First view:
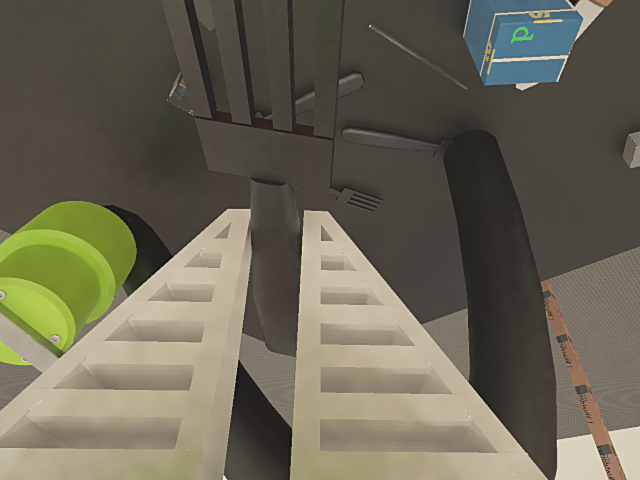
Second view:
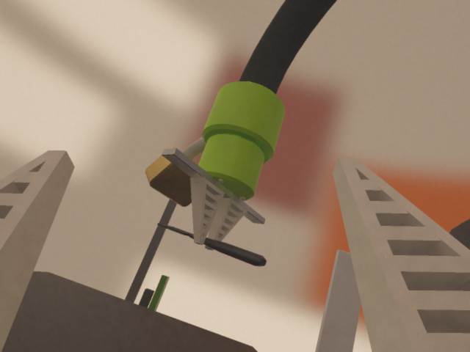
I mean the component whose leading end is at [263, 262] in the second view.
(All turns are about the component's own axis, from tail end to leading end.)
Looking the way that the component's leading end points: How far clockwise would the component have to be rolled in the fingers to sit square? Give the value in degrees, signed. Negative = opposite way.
-11
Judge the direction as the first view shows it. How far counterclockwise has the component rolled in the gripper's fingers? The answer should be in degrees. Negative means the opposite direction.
-11
